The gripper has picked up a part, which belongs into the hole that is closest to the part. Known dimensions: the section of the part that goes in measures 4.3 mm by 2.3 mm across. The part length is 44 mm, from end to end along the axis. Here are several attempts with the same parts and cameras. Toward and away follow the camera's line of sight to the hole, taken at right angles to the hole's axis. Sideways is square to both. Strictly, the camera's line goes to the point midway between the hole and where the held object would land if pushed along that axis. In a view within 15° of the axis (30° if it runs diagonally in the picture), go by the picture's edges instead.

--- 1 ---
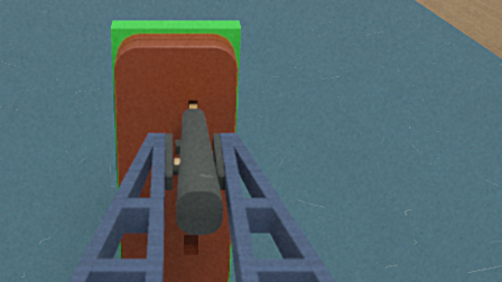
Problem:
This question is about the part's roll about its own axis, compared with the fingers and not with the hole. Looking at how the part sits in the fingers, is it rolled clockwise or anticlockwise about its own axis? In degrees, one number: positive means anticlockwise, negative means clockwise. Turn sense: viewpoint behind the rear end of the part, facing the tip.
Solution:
0
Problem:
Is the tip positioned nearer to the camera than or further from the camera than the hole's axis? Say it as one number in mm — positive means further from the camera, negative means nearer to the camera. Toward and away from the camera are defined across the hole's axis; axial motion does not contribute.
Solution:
0
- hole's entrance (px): (192, 107)

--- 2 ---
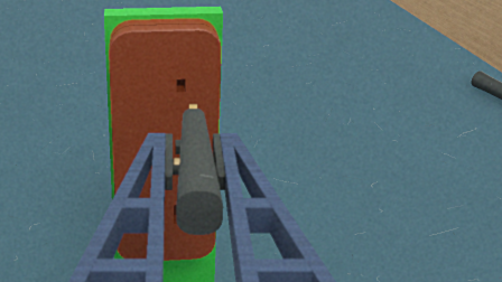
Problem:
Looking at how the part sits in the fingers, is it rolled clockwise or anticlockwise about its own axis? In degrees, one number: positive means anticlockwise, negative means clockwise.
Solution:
0
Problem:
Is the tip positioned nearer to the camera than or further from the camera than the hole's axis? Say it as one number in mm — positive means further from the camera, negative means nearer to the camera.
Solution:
-2
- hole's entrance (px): (181, 85)

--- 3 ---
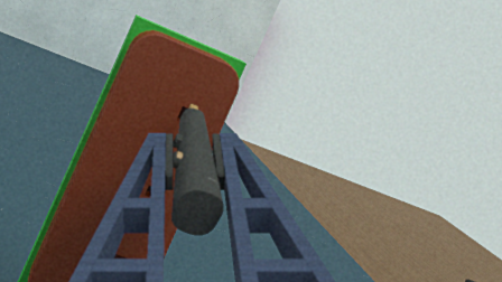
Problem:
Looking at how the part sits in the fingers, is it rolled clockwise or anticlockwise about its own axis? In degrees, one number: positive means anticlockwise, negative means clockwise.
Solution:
-24
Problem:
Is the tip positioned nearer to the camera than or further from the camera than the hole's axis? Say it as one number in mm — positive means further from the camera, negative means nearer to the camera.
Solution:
-2
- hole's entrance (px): (183, 114)

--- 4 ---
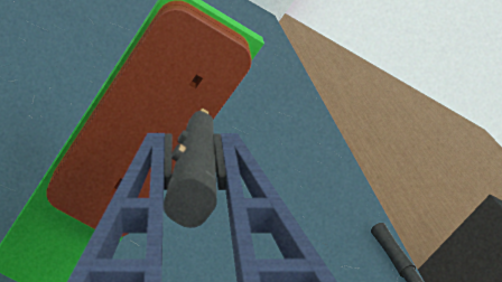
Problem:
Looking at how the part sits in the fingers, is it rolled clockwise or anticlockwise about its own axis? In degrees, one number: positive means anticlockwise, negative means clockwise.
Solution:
-32
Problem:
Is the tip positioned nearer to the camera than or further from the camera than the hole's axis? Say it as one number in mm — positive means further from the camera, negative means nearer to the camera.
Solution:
-3
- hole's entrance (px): (196, 81)
